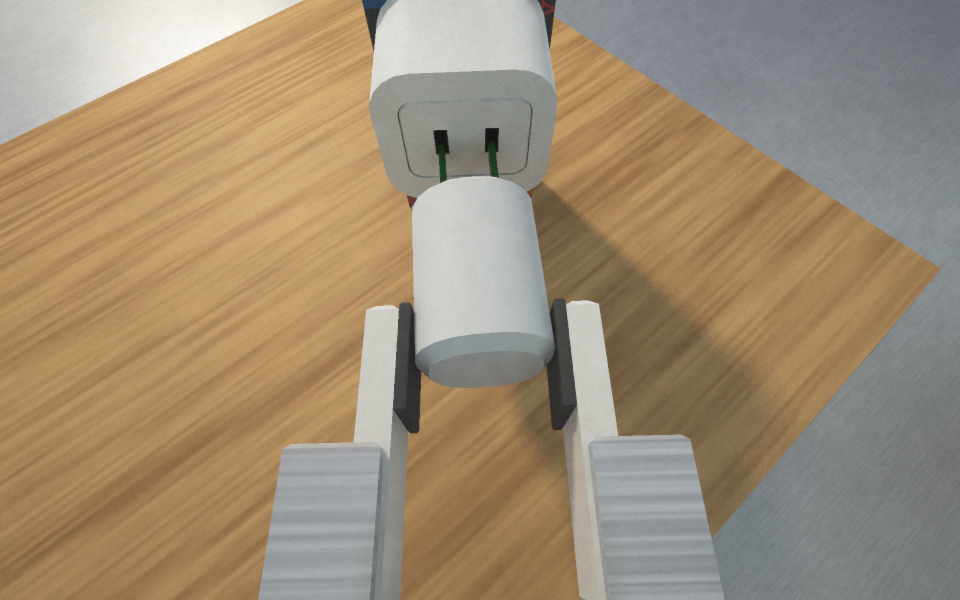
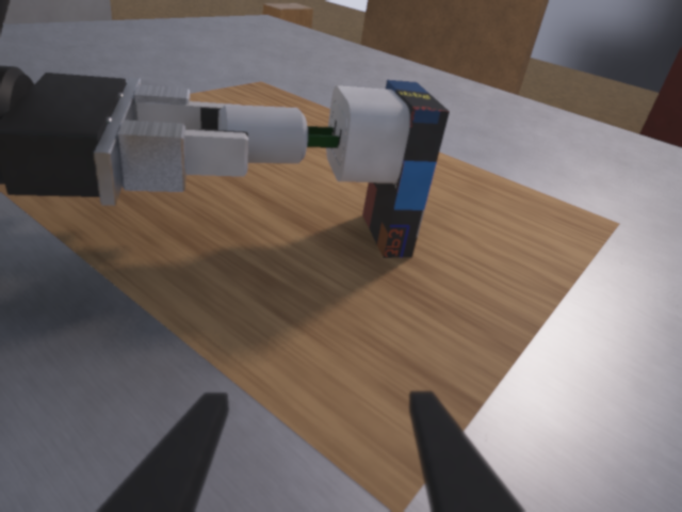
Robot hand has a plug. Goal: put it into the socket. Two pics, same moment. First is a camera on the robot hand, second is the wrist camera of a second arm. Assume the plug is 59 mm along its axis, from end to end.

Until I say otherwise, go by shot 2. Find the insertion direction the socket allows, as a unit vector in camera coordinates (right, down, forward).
[0.97, -0.01, 0.25]

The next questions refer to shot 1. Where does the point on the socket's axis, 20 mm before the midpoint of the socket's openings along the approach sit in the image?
(468, 204)

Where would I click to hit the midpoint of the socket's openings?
(466, 141)

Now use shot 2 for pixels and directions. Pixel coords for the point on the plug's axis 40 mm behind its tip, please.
(259, 134)

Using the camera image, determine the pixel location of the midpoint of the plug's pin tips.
(335, 137)

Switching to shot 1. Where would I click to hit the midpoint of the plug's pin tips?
(466, 151)

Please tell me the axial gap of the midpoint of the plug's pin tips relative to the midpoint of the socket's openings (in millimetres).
0.4 mm

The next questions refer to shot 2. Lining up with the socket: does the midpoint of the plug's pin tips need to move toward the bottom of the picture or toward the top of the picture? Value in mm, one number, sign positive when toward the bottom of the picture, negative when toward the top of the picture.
-2.6

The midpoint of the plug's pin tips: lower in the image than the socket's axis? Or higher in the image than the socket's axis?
Lower

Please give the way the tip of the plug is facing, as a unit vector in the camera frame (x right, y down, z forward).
[0.96, -0.04, 0.29]

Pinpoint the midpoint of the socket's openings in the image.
(337, 132)

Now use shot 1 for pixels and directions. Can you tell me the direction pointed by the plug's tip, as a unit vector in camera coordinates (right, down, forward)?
[-0.08, -0.89, 0.46]

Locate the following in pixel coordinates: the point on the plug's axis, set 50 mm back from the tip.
(482, 328)

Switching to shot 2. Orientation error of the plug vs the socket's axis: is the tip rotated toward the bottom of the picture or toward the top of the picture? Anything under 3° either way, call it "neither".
neither

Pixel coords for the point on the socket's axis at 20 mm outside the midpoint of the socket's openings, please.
(299, 130)

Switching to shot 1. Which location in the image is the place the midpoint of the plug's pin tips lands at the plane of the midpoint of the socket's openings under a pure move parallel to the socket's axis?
(466, 149)

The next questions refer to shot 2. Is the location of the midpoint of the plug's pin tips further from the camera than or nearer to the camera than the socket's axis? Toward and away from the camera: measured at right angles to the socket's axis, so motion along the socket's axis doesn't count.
Further

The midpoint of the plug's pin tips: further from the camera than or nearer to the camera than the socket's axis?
Further

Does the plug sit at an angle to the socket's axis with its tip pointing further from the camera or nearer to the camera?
Further

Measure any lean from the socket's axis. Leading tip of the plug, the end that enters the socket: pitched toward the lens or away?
Away

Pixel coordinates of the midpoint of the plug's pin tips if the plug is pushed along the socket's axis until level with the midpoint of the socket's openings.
(336, 137)

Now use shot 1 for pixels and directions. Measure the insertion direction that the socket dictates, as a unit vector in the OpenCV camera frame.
[-0.04, -0.89, 0.46]
